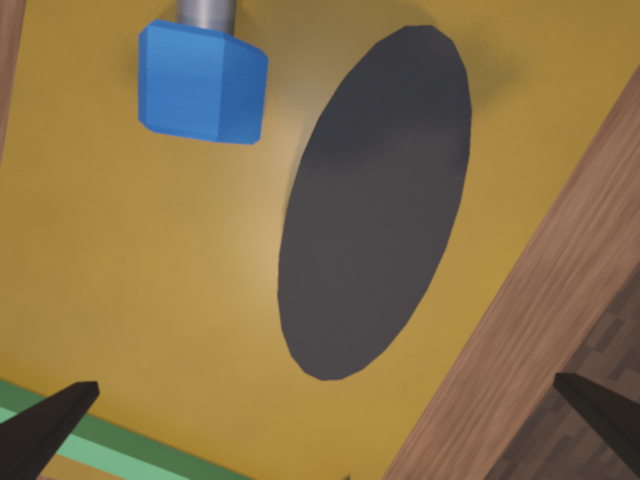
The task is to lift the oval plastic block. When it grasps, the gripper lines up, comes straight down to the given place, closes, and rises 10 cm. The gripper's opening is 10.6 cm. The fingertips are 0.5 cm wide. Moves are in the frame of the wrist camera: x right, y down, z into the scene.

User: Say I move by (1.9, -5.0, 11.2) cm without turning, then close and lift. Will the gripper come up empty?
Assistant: No.

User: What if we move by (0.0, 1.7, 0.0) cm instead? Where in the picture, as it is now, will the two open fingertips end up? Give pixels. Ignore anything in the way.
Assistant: (99, 464) and (553, 452)

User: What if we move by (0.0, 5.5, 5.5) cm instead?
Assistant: (189, 470) and (461, 462)

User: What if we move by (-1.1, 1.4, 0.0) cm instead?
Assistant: (51, 447) and (508, 436)
